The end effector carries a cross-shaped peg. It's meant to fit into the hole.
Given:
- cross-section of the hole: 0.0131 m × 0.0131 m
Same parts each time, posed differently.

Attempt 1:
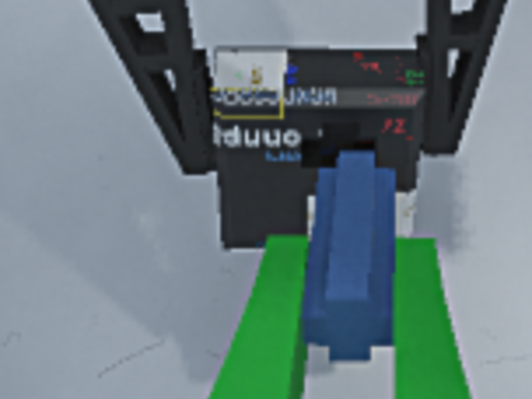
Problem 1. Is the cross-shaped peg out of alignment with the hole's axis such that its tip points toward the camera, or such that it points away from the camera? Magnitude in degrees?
away, 0.4°

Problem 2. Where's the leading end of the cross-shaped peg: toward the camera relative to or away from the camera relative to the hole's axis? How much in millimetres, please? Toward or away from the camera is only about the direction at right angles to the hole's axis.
toward, 1.3 mm

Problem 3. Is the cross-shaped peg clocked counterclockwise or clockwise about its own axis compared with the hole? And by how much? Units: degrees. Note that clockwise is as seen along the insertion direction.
counterclockwise, 3.4°
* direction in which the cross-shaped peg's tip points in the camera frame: [0.00, -0.62, 0.79]
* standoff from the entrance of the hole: 10.4 mm

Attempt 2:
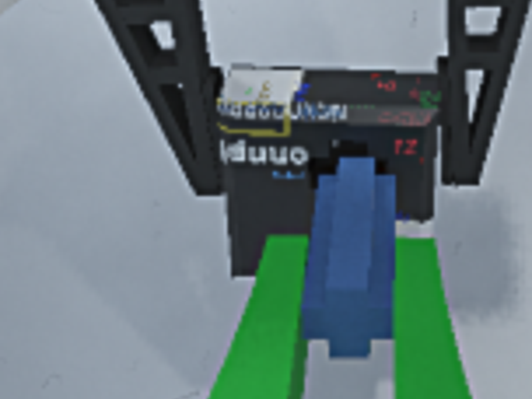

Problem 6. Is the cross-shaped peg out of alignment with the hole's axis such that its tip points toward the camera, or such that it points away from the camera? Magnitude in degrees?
toward, 1.1°

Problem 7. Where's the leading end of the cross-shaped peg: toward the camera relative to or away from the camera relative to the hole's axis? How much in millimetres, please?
away, 1.8 mm

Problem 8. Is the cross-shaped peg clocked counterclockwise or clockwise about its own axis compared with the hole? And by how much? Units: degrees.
counterclockwise, 1.0°
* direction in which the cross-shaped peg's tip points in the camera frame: [-0.01, -0.55, 0.84]
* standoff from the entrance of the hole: 1.4 mm

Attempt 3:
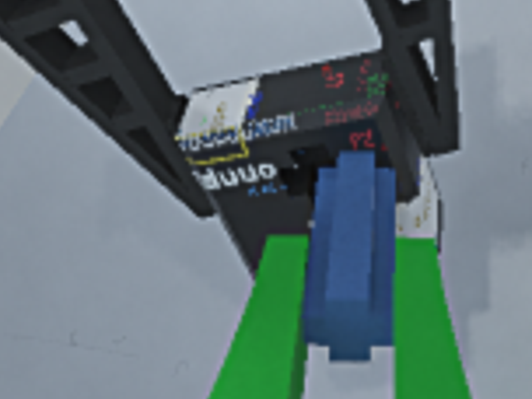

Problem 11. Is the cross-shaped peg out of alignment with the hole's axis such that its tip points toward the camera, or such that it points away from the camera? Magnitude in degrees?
away, 3.1°

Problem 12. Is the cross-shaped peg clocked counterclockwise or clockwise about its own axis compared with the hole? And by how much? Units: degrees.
clockwise, 16.3°
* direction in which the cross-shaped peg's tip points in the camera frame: [0.00, -0.62, 0.79]
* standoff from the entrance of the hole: 0.6 mm

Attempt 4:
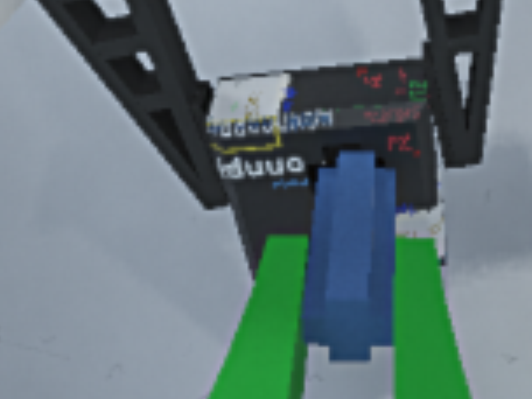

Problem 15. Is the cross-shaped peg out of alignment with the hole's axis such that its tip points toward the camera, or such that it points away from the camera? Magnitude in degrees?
0.0°

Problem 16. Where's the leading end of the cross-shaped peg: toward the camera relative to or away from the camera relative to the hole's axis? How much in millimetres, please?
away, 0.3 mm

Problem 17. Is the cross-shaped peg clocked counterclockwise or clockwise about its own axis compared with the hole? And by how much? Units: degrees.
clockwise, 7.3°
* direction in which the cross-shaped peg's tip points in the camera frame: [0.00, -0.62, 0.79]
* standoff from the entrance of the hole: 1.2 mm

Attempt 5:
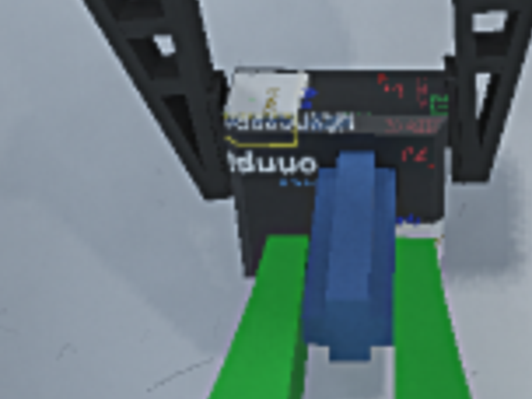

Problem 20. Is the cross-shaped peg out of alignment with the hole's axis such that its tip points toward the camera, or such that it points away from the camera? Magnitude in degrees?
0.0°

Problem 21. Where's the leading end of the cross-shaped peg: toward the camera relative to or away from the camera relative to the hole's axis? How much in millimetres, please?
0.0 mm

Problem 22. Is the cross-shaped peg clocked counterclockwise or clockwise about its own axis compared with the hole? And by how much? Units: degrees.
0.0°
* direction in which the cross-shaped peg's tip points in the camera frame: [0.00, -0.62, 0.79]
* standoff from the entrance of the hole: 0.2 mm

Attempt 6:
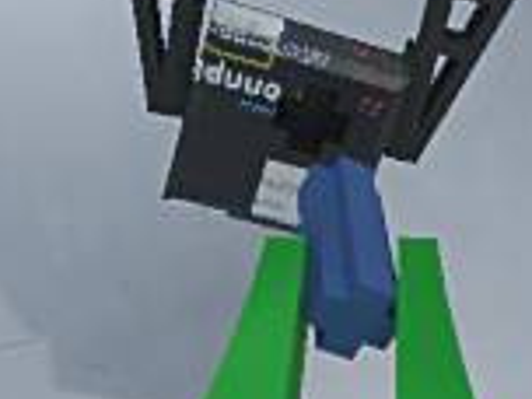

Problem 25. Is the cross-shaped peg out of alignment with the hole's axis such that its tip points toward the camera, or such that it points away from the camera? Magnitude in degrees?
toward, 5.7°

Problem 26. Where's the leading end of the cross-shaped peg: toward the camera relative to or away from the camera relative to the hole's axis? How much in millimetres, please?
away, 6.6 mm

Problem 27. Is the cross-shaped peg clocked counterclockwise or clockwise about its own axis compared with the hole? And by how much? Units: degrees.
clockwise, 10.2°
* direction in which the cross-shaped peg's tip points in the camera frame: [-0.13, -0.54, 0.83]
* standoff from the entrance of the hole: 14.5 mm

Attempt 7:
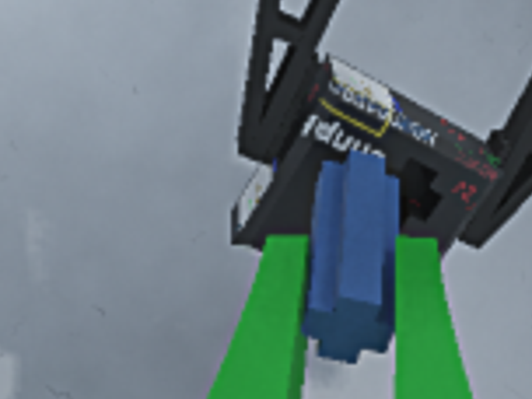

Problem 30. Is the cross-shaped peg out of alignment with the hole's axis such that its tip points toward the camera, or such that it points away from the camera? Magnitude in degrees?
toward, 9.7°

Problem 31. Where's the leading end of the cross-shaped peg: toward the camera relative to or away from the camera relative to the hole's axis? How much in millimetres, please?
toward, 8.8 mm

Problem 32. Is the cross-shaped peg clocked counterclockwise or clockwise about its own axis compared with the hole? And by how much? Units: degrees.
counterclockwise, 15.9°
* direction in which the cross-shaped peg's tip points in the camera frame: [0.00, -0.62, 0.79]
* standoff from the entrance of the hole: 7.9 mm

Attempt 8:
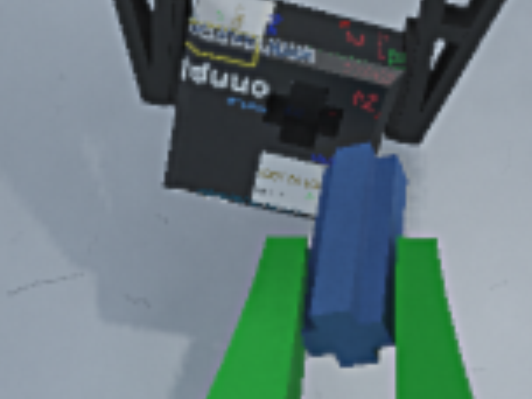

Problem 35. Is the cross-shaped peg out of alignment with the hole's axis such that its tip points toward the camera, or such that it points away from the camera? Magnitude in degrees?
toward, 7.0°

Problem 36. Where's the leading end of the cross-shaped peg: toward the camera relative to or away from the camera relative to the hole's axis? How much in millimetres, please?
away, 2.3 mm

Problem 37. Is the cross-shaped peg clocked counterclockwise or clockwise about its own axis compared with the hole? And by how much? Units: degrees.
counterclockwise, 33.1°
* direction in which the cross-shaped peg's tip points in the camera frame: [0.05, -0.70, 0.71]
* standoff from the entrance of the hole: 11.4 mm
